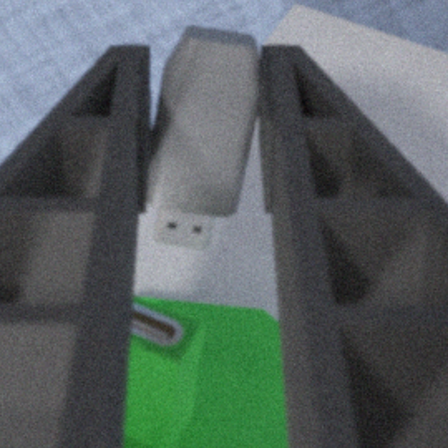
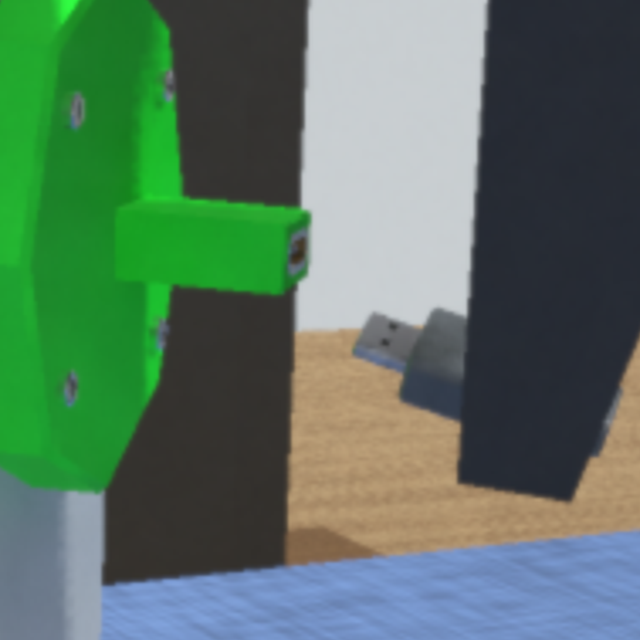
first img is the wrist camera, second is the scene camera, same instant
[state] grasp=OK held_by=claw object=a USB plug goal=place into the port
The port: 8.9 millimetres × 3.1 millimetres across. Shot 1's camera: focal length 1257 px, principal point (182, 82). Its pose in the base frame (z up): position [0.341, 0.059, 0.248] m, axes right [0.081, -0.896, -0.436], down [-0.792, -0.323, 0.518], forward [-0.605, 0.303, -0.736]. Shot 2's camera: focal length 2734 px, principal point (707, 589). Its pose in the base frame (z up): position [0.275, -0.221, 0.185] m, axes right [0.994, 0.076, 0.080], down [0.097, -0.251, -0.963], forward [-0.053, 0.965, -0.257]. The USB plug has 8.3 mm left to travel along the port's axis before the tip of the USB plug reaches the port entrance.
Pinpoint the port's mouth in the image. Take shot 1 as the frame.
(147, 323)
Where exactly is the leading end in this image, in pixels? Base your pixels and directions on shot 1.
(180, 243)
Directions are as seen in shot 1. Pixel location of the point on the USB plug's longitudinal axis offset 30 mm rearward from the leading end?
(217, 53)
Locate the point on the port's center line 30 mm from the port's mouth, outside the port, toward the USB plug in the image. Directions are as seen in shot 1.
(162, 166)
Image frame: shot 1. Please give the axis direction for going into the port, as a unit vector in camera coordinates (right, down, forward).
[-0.08, 0.79, 0.60]
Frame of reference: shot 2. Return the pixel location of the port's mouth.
(297, 251)
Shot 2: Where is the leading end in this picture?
(361, 333)
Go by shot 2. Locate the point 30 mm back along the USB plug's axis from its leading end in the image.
(592, 415)
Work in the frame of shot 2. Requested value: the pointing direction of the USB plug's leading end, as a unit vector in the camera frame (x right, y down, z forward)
[-0.94, -0.34, -0.04]
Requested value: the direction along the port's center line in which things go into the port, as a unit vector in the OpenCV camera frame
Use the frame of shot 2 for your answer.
[-0.99, -0.10, 0.05]
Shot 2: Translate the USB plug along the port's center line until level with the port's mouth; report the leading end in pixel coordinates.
(294, 326)
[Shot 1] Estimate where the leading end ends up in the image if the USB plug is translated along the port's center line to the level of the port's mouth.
(176, 283)
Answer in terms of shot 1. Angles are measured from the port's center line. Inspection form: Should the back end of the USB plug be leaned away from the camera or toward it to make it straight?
The back end should be leaned 14° toward the camera.
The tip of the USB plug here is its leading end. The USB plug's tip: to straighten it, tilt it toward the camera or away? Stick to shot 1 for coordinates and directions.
Away, by 14°.
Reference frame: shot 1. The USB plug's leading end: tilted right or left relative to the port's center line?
Left
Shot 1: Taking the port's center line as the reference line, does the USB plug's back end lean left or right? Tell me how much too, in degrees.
Right, 4 degrees
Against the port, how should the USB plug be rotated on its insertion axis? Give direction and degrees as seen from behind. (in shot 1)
Clockwise 25°
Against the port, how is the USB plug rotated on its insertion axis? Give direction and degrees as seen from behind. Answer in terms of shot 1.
Anticlockwise 25°
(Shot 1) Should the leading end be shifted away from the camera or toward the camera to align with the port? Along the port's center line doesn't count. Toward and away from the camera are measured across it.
Toward
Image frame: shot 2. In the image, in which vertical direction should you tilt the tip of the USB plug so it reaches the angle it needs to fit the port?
Down
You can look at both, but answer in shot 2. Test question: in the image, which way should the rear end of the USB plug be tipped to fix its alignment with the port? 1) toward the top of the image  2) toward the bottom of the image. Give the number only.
1
